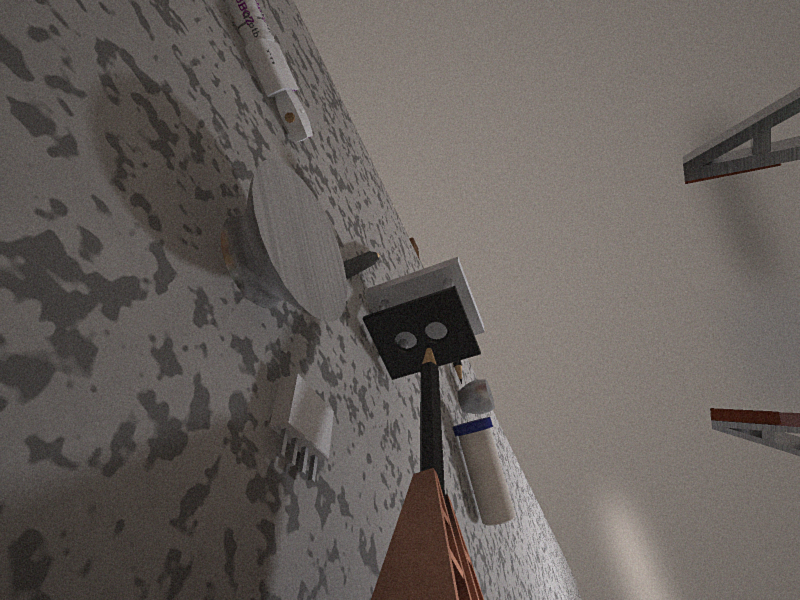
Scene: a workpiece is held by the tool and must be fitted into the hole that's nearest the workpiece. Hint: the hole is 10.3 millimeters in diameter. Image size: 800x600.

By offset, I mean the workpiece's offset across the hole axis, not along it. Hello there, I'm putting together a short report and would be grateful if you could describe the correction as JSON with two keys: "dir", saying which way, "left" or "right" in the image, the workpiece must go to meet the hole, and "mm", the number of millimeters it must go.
{"dir": "right", "mm": 2.8}
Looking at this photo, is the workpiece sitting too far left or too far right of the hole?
It's sitting too far left.
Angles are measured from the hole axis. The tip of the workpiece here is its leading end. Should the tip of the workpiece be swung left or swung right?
It should be swung right.
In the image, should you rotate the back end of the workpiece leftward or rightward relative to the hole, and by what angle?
Leftward, 4°
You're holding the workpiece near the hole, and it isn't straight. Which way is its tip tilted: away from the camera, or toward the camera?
toward
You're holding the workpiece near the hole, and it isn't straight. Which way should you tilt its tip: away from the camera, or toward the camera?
away
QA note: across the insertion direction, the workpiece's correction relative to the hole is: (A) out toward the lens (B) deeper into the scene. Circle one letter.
A
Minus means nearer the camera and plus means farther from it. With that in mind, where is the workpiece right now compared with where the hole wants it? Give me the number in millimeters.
+1.4 mm
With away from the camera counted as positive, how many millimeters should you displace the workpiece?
-1.4 mm
